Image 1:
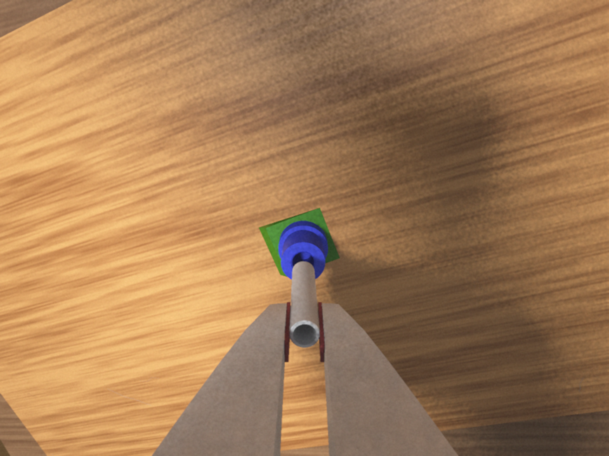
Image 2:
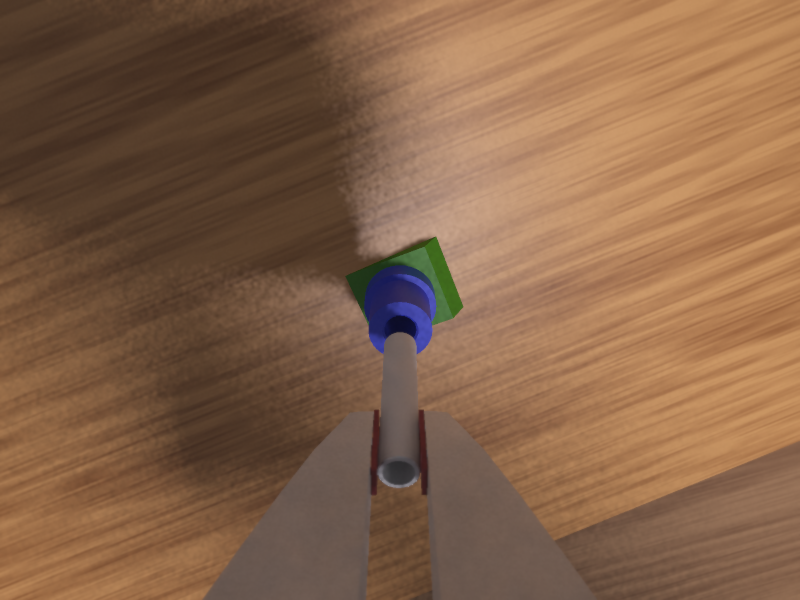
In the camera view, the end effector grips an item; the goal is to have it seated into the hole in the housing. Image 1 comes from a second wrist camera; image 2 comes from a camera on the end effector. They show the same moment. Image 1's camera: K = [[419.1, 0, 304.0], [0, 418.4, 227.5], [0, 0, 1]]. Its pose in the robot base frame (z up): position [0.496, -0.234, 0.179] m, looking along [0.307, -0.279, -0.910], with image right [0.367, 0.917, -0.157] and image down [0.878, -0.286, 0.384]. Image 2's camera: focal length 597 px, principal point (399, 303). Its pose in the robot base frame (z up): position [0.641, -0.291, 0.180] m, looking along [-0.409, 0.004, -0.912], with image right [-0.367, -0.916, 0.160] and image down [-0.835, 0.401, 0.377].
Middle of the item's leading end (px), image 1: (303, 271)
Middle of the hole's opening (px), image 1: (303, 262)
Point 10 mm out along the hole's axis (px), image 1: (303, 273)
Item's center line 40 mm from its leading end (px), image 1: (304, 320)
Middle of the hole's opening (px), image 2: (400, 330)
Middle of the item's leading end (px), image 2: (400, 346)
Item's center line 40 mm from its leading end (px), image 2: (399, 446)
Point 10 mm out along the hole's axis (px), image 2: (400, 348)
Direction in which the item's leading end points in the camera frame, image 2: [0.01, -0.49, 0.87]
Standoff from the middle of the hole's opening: 8.8 mm
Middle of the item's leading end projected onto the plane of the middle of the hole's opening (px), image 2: (400, 330)
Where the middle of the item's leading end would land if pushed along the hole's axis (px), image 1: (303, 262)
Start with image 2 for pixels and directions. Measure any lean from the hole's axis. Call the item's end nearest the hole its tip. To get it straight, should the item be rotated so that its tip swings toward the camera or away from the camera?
Away from the camera
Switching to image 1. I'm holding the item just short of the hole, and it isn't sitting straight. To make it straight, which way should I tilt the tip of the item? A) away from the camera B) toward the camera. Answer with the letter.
B
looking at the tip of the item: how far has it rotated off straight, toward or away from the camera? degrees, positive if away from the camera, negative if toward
+3°
